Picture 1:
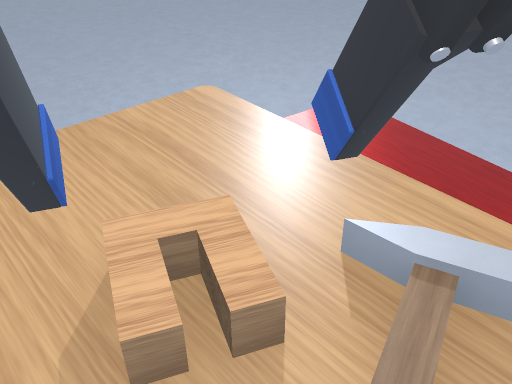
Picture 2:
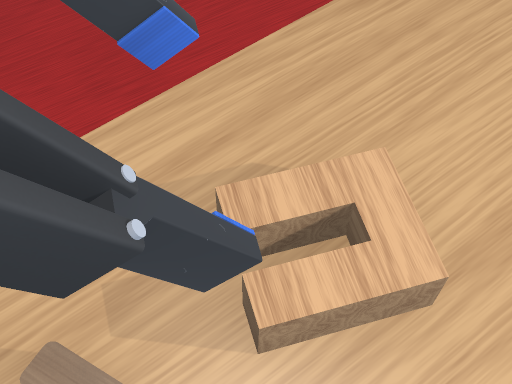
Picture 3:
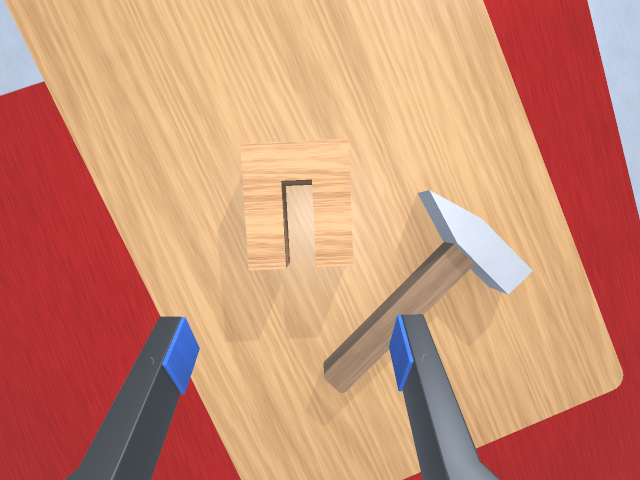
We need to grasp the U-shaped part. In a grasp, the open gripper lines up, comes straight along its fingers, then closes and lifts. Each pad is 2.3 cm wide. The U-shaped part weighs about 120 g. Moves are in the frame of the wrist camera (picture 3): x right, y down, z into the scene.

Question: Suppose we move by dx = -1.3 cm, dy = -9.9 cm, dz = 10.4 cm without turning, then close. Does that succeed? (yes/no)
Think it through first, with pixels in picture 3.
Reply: Open fingertips: (234, 164) and (344, 163)
Their height above the table: 1.6 cm
Way in: a finger hits the U-shaped part at (350, 195).
Answer: no

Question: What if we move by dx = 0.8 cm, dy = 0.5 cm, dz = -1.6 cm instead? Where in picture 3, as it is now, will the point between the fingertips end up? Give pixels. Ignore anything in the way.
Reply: (309, 359)

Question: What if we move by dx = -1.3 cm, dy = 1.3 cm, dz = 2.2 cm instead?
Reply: (272, 344)

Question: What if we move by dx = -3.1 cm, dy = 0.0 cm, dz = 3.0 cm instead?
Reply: (240, 314)

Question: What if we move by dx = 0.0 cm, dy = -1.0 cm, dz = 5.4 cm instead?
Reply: (301, 288)
